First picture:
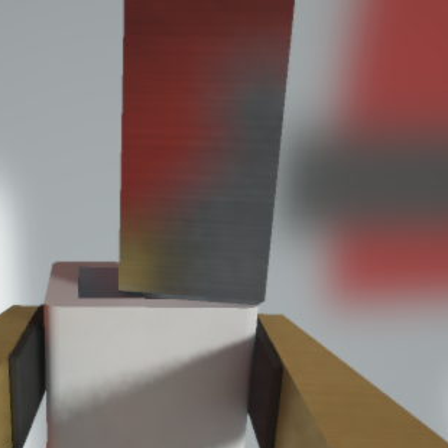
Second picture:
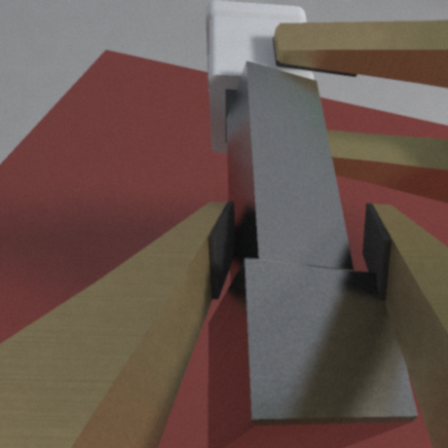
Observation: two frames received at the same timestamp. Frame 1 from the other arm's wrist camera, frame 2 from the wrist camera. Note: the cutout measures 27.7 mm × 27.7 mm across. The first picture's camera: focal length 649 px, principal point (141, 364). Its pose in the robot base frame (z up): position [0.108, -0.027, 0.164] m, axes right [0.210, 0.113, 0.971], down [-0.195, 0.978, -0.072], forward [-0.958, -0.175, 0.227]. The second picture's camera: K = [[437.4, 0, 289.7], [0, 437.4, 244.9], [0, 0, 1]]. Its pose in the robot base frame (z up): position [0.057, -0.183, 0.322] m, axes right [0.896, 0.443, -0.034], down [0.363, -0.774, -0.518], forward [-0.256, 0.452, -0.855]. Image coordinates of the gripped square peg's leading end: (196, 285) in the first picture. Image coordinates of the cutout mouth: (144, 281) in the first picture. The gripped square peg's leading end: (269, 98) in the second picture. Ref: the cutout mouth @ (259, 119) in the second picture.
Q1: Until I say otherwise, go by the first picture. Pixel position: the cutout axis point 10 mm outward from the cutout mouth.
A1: (146, 233)

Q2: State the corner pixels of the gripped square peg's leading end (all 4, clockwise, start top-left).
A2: (146, 268), (257, 276), (257, 305), (125, 295)

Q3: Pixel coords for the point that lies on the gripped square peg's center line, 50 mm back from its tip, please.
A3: (213, 12)

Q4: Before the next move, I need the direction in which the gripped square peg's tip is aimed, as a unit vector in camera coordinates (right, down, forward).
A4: [-0.03, 0.94, 0.35]

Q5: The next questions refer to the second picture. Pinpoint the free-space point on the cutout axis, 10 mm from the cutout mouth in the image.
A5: (261, 136)

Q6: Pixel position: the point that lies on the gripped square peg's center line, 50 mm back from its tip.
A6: (280, 199)

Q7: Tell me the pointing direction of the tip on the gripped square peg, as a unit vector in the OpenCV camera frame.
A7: [-0.09, -0.84, 0.53]

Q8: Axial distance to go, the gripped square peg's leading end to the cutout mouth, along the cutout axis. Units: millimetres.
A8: 0.1 mm

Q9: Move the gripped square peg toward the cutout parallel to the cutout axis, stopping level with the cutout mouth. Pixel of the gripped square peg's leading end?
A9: (269, 98)

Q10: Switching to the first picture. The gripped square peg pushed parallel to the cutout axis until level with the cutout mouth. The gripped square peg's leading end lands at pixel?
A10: (196, 285)

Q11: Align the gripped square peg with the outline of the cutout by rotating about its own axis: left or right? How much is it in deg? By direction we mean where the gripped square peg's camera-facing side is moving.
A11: right, 14°

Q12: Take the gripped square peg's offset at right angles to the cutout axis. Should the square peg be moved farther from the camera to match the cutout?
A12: Yes

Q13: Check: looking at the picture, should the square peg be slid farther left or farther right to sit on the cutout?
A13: Farther left

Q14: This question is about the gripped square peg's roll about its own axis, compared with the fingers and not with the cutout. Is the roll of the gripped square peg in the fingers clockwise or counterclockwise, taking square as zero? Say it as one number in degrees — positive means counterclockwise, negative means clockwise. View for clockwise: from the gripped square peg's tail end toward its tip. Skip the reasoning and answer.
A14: -22

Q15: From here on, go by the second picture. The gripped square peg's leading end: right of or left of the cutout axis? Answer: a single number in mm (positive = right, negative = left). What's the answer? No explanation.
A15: 4.7

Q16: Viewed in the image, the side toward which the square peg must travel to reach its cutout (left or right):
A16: Left
